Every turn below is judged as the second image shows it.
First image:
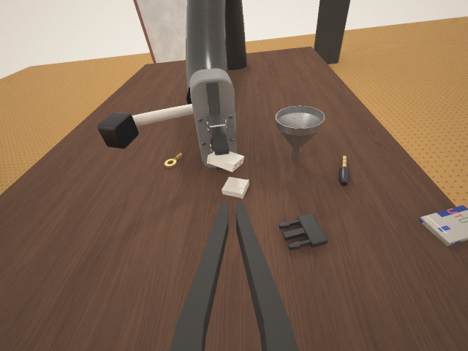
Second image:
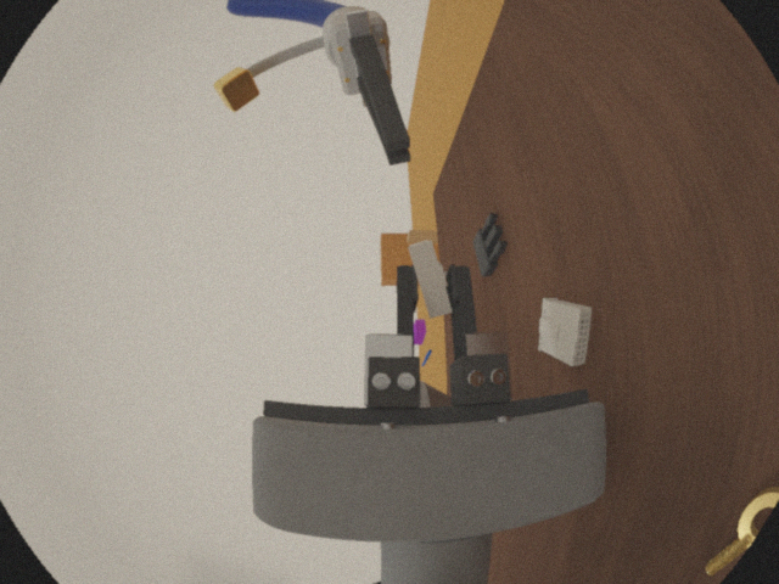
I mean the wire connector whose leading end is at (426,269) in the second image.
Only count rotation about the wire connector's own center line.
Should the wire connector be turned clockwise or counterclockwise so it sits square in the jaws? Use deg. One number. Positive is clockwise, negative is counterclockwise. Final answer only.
18
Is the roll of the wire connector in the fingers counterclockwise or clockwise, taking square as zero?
counterclockwise
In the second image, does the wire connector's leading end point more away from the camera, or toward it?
away
